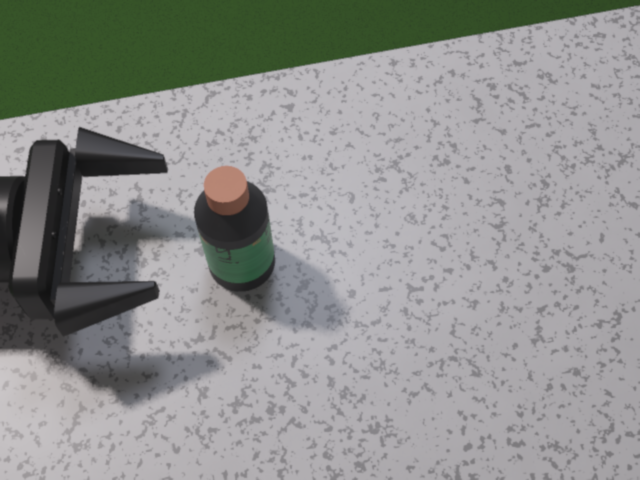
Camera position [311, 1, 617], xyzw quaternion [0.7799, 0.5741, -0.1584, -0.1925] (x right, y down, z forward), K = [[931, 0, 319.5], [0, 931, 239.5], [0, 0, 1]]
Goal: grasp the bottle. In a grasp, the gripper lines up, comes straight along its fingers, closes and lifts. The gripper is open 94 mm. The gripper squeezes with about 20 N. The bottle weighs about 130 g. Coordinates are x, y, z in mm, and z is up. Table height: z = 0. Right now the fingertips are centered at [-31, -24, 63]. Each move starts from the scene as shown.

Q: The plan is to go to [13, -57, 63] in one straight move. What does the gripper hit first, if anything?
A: Nothing

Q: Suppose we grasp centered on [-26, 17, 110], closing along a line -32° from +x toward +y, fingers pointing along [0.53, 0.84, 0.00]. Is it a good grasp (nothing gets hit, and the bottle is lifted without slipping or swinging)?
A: No.

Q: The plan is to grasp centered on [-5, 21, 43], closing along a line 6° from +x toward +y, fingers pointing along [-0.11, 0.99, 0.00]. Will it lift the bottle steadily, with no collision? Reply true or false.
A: true

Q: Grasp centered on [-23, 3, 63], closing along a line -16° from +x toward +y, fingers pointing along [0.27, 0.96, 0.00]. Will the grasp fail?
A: Yes

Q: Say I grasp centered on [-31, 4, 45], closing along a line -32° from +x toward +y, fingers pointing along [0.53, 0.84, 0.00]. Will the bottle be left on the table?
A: Yes.

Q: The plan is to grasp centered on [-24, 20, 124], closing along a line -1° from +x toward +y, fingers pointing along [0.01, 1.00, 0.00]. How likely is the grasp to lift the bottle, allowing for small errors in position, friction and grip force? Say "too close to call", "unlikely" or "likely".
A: unlikely
